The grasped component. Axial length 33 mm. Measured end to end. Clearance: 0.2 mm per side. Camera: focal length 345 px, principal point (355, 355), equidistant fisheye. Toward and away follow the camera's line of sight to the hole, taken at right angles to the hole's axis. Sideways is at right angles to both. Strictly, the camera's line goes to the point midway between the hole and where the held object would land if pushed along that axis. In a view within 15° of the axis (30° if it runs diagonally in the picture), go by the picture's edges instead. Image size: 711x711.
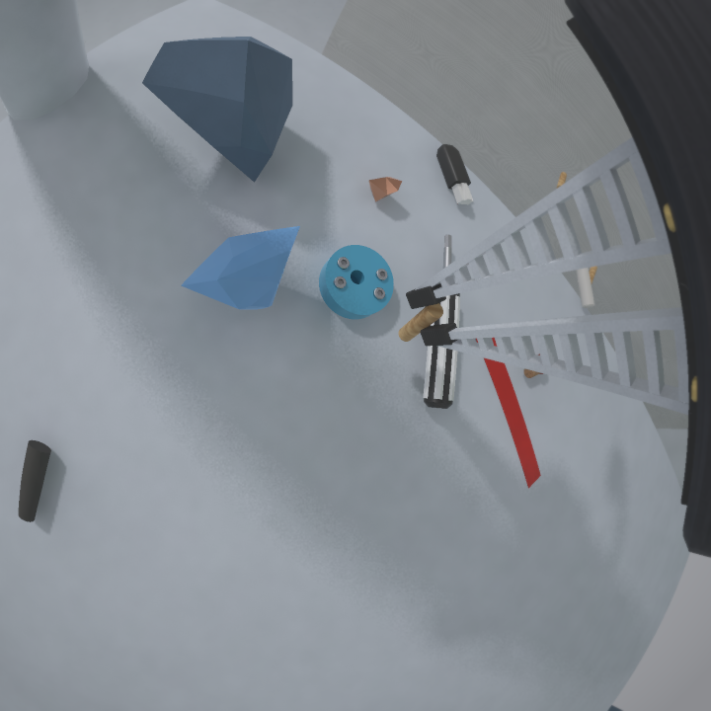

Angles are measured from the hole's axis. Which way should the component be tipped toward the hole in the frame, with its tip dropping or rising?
rising

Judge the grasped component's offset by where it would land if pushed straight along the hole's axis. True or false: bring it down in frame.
False

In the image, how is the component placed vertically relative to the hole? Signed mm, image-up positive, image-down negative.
-39.4 mm

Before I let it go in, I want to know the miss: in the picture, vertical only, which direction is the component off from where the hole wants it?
Down
